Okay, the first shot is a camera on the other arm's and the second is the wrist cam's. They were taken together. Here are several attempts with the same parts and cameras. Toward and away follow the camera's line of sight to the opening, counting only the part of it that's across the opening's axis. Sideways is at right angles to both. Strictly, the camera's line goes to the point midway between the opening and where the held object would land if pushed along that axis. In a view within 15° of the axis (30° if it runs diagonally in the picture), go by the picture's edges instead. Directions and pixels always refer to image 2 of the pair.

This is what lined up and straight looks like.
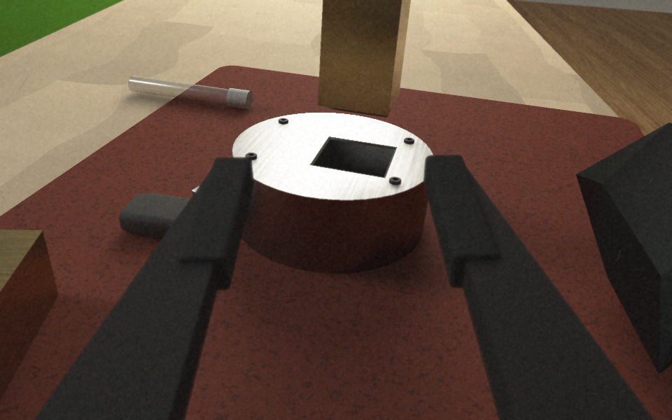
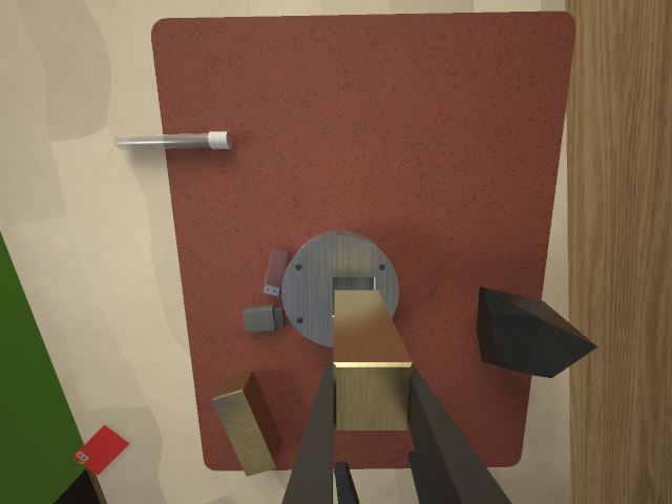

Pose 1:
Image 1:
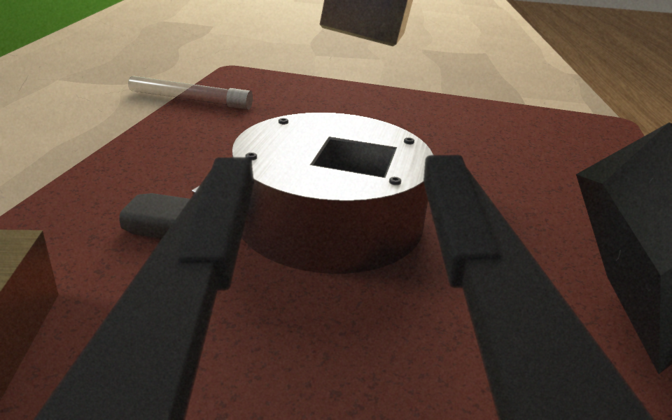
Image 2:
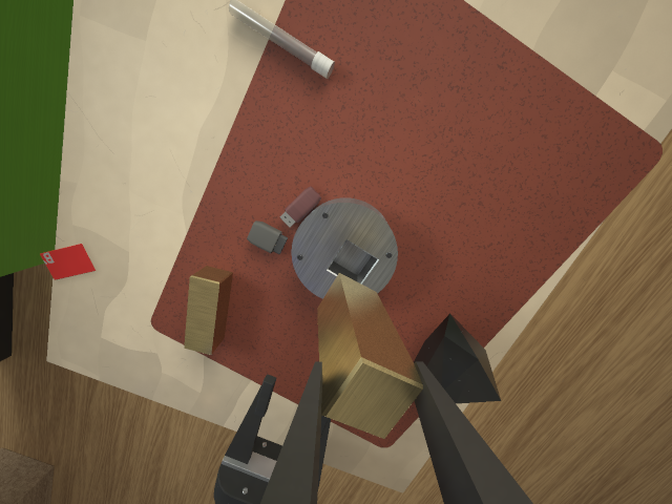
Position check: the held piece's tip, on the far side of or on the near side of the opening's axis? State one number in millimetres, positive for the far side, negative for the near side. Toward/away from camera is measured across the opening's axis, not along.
+5.1
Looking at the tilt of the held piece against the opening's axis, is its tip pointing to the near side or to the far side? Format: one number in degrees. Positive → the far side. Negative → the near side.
+1
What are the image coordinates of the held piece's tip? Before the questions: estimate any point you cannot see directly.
[346, 299]
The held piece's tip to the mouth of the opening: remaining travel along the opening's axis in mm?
57.5 mm

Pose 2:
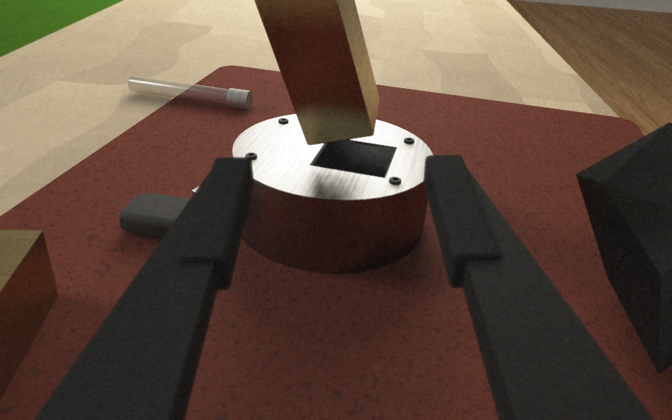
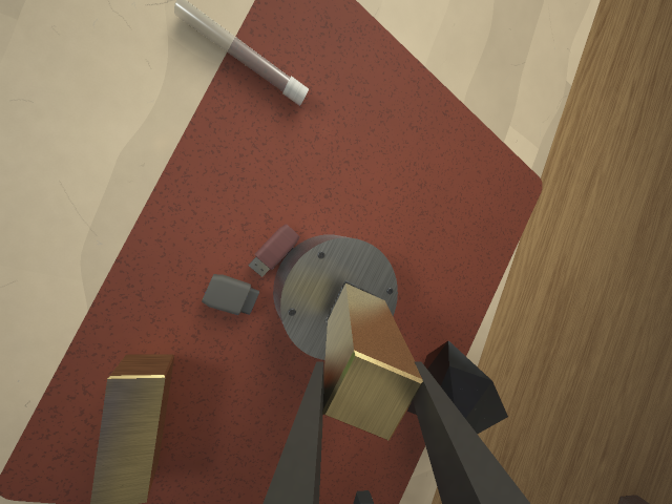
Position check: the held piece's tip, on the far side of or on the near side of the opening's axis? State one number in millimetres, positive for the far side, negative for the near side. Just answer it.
-6.5
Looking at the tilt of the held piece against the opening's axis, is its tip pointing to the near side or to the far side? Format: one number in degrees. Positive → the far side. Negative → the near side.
+14
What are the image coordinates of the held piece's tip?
[356, 309]
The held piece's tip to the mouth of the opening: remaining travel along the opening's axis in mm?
14.2 mm

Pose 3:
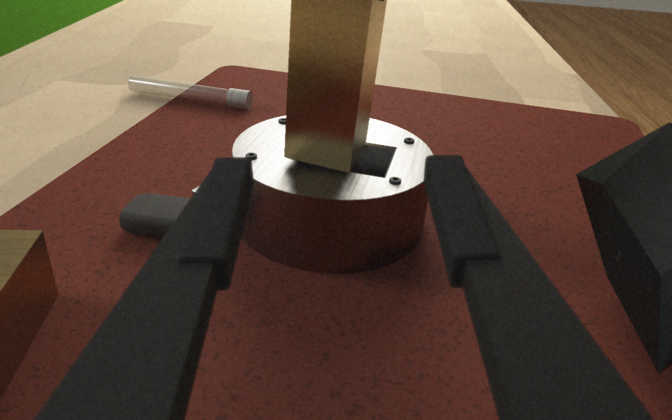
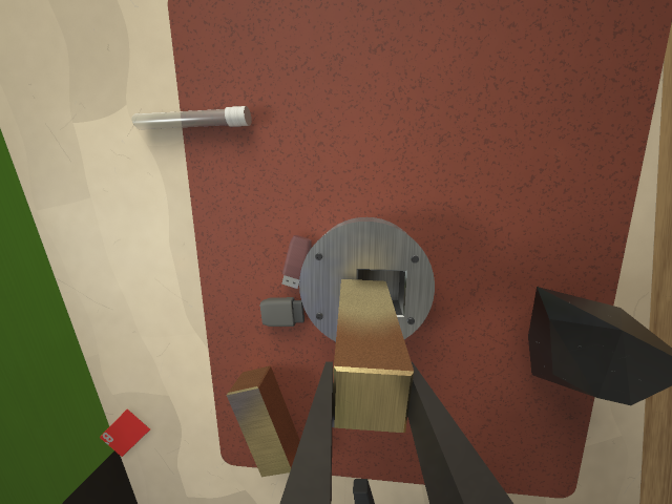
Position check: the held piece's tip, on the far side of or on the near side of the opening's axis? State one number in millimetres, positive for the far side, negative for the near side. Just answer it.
+3.4
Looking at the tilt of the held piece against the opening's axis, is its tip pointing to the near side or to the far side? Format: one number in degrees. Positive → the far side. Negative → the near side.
-5
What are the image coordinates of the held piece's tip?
[362, 299]
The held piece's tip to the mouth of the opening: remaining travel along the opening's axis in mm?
2.2 mm

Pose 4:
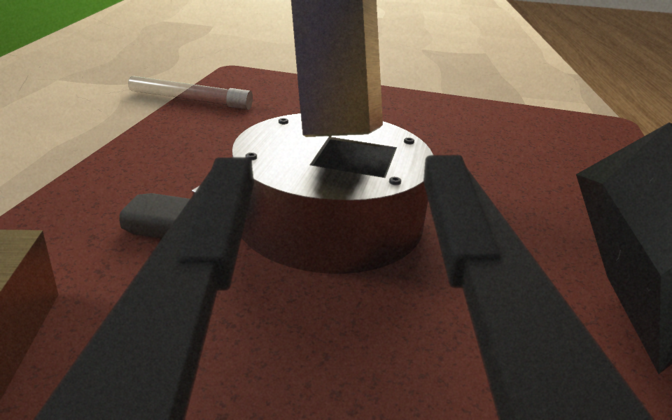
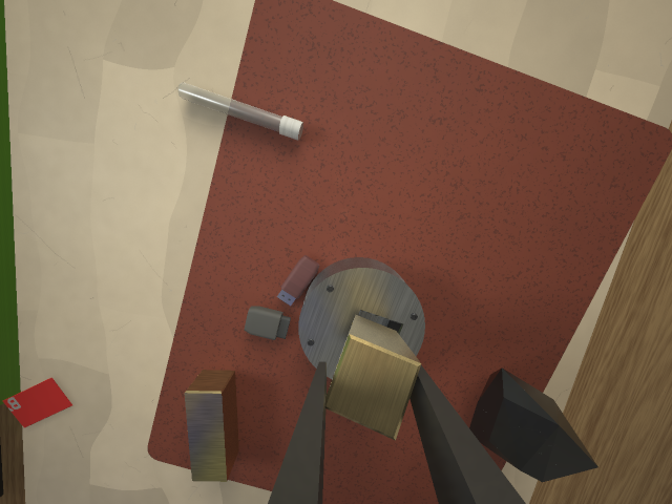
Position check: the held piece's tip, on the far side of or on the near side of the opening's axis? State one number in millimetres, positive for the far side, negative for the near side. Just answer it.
-2.9
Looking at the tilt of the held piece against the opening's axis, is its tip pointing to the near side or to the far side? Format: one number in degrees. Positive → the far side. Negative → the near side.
+19
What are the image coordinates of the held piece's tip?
[368, 342]
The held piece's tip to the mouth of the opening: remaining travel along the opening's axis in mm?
10.8 mm
